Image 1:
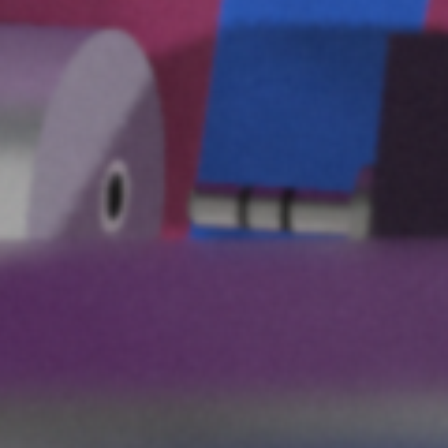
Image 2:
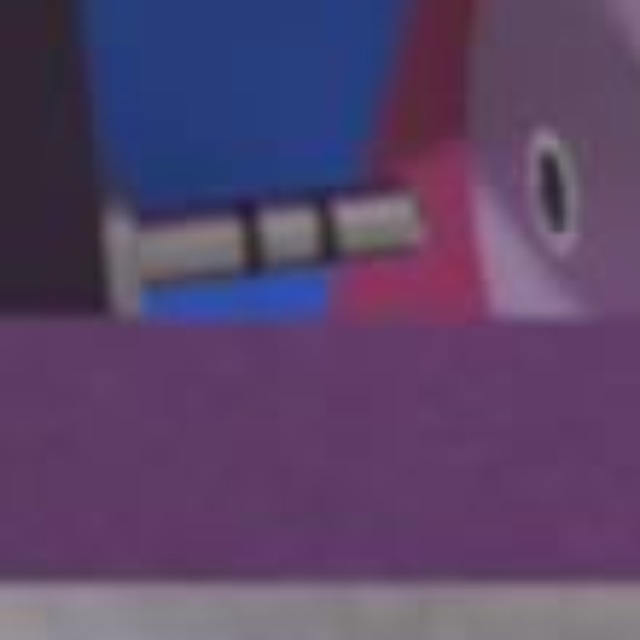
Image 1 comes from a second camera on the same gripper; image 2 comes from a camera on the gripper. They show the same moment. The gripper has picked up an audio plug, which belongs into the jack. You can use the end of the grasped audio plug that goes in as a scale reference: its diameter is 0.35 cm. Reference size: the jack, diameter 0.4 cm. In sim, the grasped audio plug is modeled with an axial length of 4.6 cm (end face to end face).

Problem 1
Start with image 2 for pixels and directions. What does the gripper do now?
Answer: It's lined up and straight, so guide it straight in.
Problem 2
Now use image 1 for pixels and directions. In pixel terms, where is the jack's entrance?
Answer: [114, 196]
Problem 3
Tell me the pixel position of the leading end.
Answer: [193, 202]
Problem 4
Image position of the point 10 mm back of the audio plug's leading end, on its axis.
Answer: [313, 211]
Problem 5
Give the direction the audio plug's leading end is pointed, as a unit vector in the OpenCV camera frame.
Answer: [-0.98, -0.04, 0.18]
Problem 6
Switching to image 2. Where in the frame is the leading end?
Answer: [414, 214]
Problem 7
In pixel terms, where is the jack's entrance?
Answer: [553, 192]
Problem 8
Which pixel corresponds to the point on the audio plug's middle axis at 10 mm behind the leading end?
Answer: [205, 242]
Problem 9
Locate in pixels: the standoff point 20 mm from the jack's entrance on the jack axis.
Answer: [135, 249]
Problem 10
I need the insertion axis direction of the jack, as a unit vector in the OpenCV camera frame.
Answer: [0.98, -0.11, 0.15]
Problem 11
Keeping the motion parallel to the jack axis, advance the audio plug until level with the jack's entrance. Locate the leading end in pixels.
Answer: [554, 194]
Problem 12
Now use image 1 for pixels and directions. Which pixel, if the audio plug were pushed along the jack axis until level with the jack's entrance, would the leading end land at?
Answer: [113, 197]
